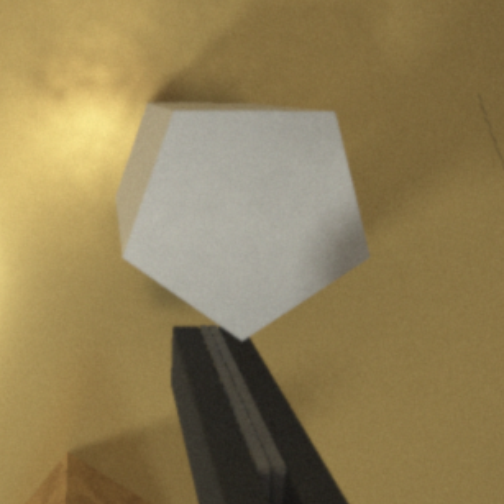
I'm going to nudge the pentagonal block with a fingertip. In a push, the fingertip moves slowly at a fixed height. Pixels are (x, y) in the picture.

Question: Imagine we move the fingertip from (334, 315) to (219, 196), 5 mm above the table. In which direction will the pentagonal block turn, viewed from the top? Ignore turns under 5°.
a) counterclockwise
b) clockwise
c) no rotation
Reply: c
